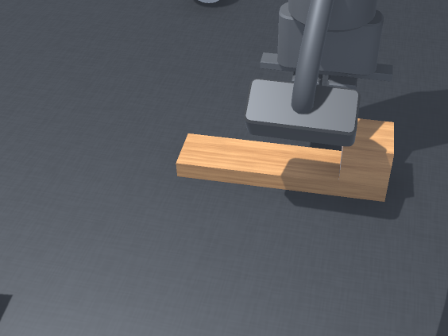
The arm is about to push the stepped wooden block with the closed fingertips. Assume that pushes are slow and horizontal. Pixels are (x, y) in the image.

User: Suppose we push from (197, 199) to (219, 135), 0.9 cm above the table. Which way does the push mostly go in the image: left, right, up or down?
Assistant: up

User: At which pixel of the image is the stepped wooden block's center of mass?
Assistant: (311, 161)

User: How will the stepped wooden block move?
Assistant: It slides, and turns clockwise by about 30° (seen from above).
